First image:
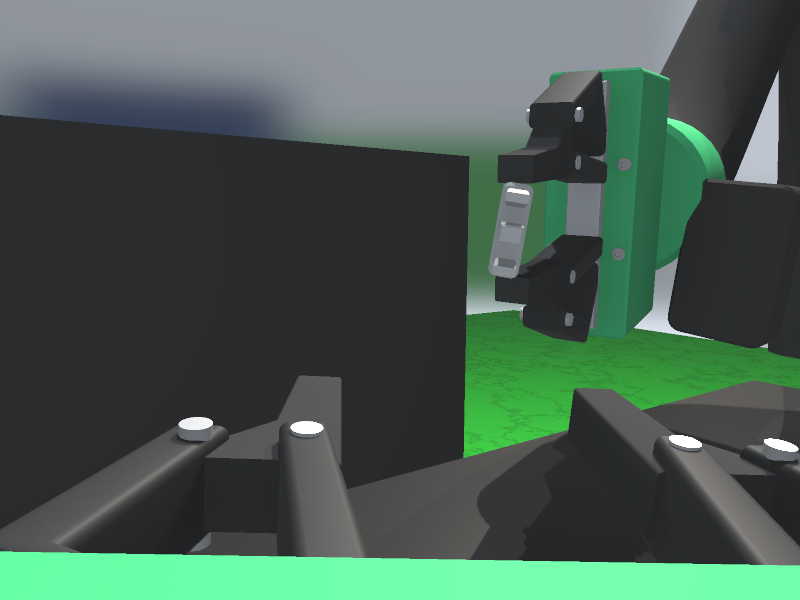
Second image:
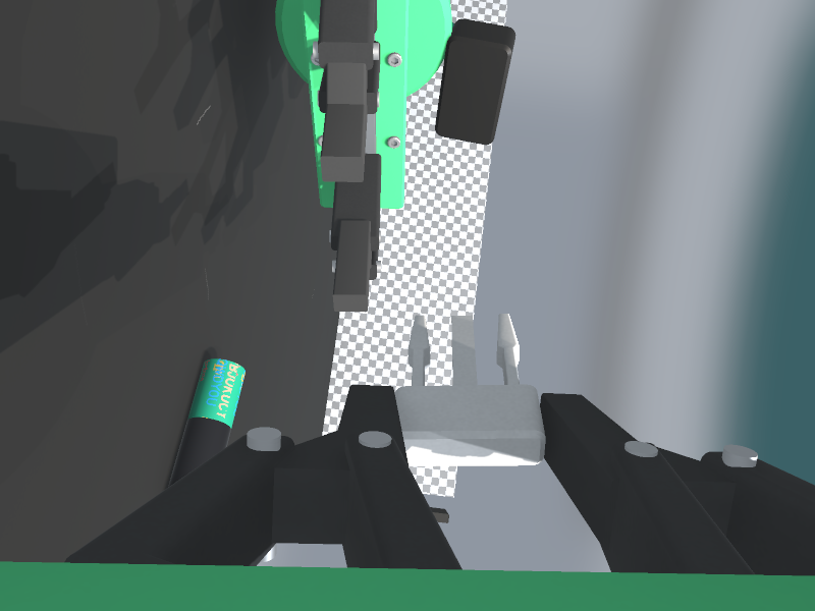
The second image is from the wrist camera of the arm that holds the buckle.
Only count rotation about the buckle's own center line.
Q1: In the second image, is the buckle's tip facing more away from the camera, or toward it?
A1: away
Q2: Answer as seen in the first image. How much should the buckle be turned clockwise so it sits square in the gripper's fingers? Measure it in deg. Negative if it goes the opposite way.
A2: -9
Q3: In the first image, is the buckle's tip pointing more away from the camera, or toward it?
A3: toward
